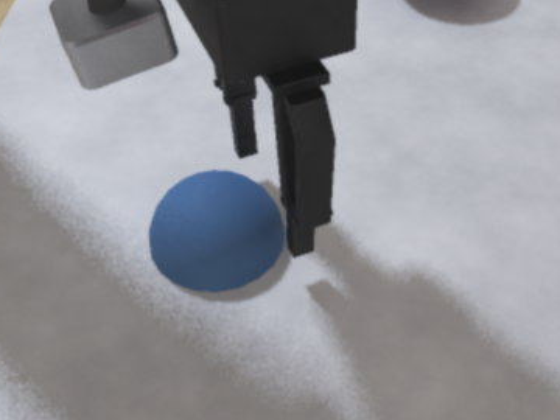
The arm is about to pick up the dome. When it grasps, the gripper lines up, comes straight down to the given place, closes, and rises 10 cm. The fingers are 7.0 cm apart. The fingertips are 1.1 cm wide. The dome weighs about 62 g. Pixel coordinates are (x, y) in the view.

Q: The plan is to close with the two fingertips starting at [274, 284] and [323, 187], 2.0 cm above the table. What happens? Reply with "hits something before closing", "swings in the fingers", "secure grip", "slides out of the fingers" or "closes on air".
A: closes on air
